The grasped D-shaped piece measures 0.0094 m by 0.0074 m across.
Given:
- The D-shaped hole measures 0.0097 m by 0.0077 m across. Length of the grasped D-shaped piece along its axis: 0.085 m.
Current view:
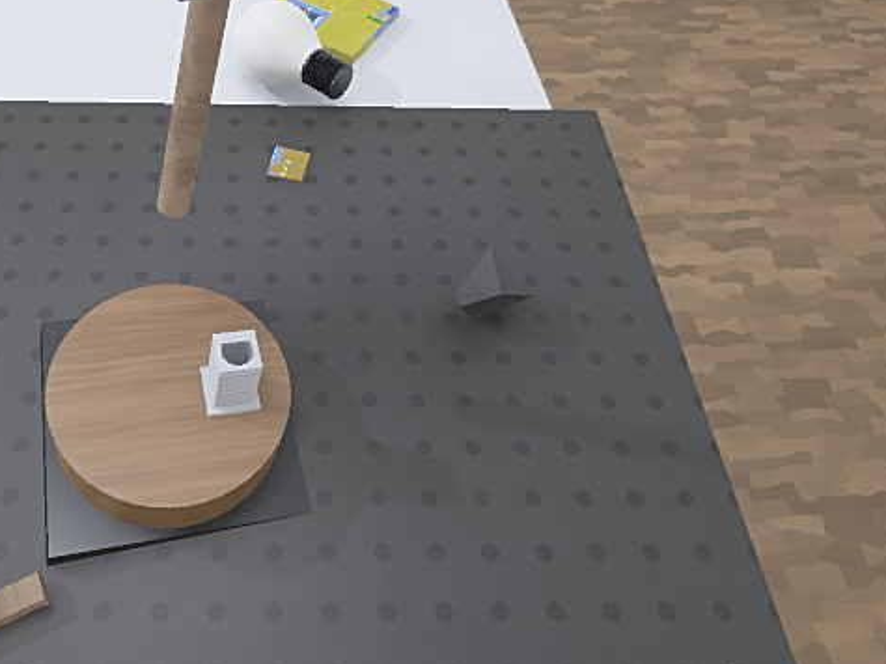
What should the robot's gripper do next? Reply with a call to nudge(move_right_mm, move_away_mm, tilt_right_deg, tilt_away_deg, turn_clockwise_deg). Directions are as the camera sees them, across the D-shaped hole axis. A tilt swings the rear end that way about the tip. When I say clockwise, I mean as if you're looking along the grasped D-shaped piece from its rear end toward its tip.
nudge(22.8, -34.8, -5, -7, 10)

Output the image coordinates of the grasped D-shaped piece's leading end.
(173, 207)

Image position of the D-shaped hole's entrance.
(237, 350)

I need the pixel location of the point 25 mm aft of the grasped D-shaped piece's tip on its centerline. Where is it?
(185, 140)

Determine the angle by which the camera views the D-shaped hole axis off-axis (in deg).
29

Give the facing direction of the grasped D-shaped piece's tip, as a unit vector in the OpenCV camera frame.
[-0.22, 0.68, 0.70]

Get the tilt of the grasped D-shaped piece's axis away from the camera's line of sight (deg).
47

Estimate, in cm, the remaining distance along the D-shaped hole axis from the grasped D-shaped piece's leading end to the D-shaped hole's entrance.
1.94 cm

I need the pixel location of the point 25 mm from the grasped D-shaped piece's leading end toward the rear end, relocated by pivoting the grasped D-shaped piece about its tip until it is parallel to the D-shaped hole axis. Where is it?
(175, 147)

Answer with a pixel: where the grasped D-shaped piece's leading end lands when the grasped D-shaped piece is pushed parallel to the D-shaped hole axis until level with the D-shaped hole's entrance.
(171, 246)
